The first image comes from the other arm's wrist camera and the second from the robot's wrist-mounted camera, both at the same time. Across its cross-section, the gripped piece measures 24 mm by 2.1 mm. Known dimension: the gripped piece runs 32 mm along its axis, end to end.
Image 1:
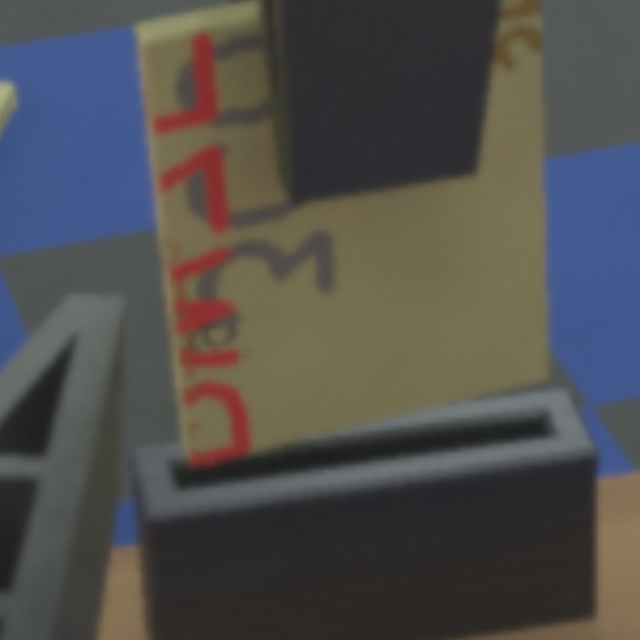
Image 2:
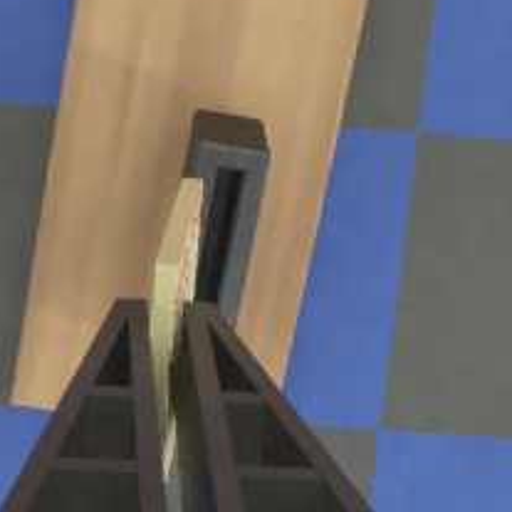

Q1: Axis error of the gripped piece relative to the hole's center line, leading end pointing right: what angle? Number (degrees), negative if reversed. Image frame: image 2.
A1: 5
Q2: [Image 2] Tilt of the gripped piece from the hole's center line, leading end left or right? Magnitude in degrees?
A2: Right, 5°
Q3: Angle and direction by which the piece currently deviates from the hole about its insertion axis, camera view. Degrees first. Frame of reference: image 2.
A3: 6° counterclockwise
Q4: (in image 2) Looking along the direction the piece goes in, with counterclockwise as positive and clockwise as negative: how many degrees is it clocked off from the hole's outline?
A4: 6°
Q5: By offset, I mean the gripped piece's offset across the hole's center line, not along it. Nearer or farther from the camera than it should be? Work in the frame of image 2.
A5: nearer
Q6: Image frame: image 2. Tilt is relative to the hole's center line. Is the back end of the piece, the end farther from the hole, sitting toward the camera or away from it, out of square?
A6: Toward the camera
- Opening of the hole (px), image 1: (364, 448)
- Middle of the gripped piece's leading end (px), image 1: (368, 414)
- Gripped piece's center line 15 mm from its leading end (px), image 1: (355, 226)
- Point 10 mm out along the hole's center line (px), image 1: (359, 318)
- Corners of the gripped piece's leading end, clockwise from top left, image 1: (183, 449), (538, 362), (549, 380), (191, 469)
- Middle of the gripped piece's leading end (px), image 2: (184, 286)
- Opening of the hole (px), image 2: (209, 277)
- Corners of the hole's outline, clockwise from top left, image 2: (217, 168), (243, 173), (201, 381), (176, 377)
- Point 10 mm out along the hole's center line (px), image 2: (212, 311)
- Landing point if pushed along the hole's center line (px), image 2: (183, 272)
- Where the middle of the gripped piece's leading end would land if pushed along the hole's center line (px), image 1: (370, 472)
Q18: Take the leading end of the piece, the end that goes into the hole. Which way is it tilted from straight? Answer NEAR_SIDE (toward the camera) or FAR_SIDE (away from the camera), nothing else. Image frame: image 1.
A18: FAR_SIDE
